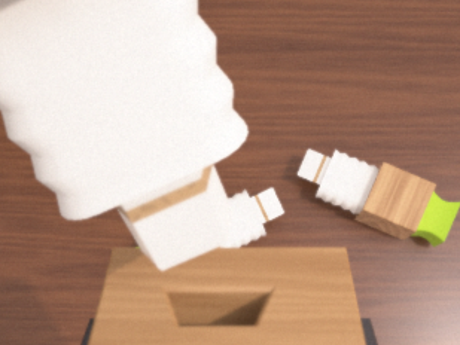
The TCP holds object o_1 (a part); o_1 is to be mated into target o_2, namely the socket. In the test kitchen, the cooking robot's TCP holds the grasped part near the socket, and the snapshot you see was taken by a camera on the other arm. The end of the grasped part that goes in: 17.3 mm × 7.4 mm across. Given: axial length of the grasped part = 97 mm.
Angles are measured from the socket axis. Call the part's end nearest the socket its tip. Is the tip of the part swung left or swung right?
It's swung right.
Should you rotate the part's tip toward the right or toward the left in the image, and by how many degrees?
Toward the left, 18.8°
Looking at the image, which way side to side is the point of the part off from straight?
Right
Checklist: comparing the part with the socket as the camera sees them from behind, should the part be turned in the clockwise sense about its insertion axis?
Yes
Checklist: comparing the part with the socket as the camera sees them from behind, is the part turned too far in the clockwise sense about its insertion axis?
No
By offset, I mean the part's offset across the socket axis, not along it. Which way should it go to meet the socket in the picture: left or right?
Right
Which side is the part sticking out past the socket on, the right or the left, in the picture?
left
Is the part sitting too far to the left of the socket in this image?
Yes
